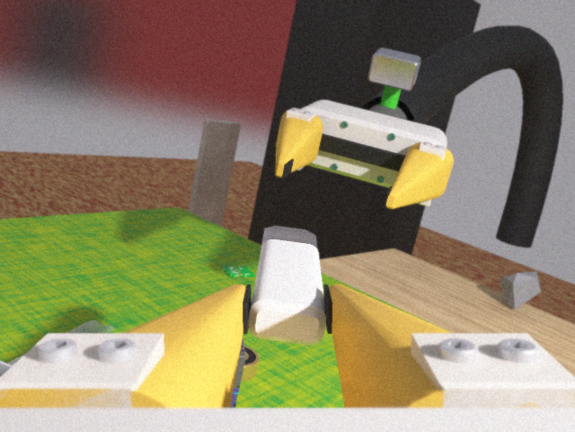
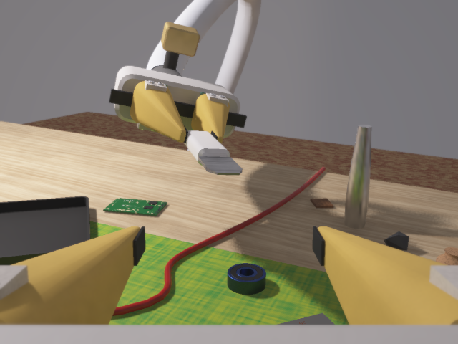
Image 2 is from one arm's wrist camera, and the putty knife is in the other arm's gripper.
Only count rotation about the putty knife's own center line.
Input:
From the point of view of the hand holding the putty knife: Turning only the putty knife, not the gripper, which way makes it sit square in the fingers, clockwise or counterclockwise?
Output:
counterclockwise
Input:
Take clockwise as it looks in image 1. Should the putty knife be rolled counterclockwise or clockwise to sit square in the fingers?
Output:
counterclockwise
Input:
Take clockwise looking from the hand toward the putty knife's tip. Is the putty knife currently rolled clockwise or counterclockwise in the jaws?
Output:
clockwise
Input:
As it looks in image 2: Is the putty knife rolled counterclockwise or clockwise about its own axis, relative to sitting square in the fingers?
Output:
counterclockwise
